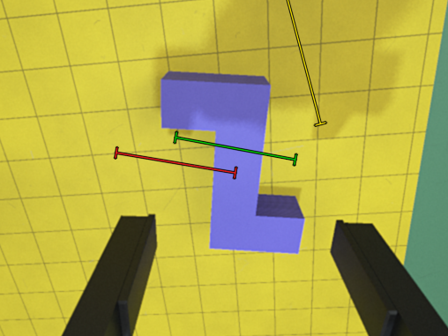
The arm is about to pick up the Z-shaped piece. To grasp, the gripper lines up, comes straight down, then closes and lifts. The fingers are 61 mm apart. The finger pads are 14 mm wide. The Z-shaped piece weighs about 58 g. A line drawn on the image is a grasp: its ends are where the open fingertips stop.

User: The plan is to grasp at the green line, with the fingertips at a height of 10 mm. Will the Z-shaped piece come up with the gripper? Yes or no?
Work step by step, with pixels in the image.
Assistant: Open fingertips: (175, 137) and (295, 159)
Way in: clear.
The fingers overlap it by 11 mm from their tips.
Width at the pads: 23 mm
Once gripped, the pads press on it head-on.
Weight: about 58 g
Center of mass: (235, 165), 9 mm horizontally from the middle of where it's gripped
The pads can hold that.
Answer: Yes
